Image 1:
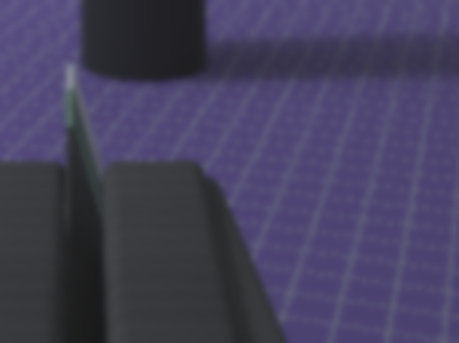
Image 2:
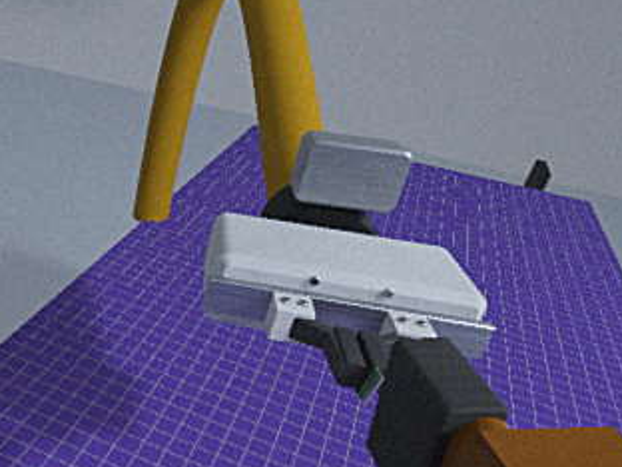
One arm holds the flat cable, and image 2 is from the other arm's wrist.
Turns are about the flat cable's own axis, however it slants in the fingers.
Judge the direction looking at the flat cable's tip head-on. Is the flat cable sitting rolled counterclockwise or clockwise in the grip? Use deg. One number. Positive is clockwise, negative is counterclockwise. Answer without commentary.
15
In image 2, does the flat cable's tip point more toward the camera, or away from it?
toward
